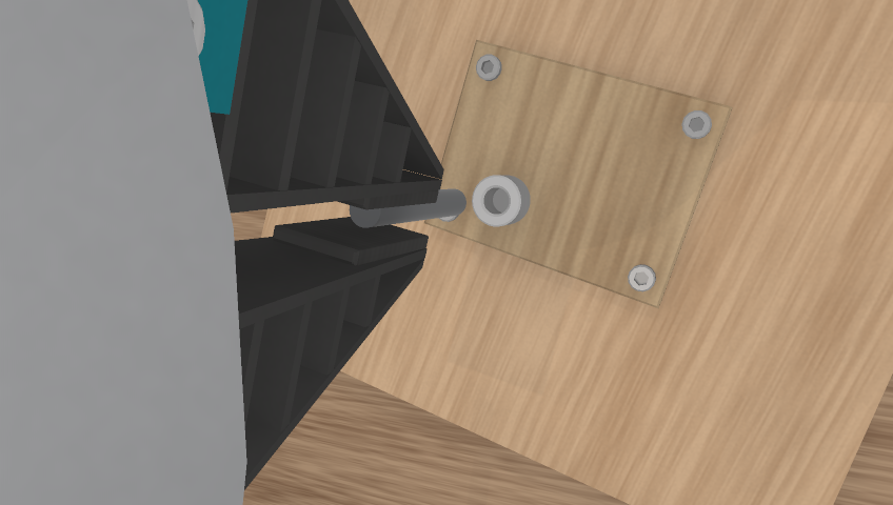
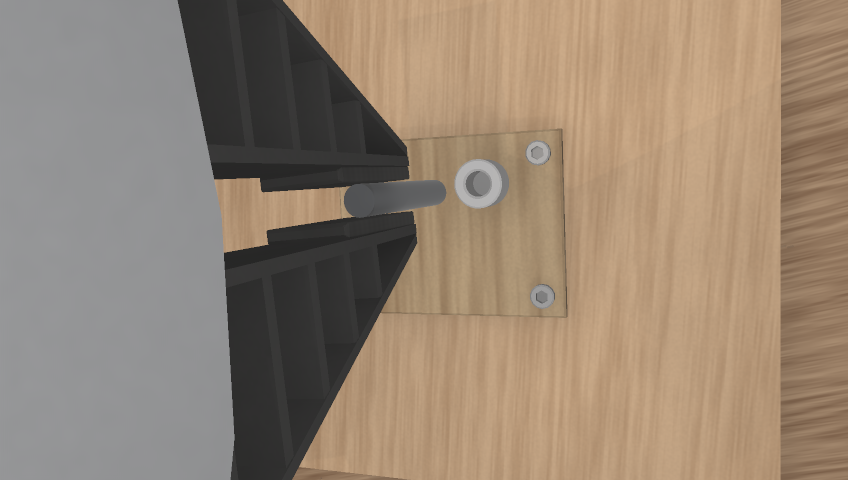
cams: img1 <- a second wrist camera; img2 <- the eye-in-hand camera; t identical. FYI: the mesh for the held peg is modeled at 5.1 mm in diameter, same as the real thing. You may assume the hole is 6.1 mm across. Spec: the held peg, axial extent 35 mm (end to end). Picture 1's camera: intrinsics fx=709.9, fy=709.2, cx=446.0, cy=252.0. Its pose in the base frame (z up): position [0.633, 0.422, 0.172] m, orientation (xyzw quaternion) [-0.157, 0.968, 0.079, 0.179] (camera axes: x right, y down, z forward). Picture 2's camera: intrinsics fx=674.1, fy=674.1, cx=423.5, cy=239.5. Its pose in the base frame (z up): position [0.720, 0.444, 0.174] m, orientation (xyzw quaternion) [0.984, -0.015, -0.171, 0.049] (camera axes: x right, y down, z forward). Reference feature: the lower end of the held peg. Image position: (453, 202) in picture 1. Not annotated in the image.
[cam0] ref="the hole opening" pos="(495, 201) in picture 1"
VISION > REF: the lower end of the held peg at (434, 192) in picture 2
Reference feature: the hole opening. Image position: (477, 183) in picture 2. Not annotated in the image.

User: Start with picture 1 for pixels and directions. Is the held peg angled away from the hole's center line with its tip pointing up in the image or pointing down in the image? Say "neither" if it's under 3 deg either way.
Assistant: neither

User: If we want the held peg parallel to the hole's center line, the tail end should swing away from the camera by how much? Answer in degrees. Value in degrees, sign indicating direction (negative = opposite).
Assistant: 0

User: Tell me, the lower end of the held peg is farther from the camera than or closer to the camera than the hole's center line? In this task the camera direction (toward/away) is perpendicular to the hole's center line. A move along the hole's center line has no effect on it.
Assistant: Closer

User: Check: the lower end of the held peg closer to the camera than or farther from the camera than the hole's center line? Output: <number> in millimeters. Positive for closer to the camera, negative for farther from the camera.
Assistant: 1.3
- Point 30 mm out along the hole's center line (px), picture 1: (446, 205)
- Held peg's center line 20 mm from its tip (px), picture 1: (409, 206)
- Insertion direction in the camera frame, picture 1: [0.37, -0.10, 0.92]
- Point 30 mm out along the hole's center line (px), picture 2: (437, 187)
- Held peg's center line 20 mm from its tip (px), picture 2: (396, 196)
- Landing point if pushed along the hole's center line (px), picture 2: (473, 188)
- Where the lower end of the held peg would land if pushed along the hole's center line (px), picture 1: (500, 198)
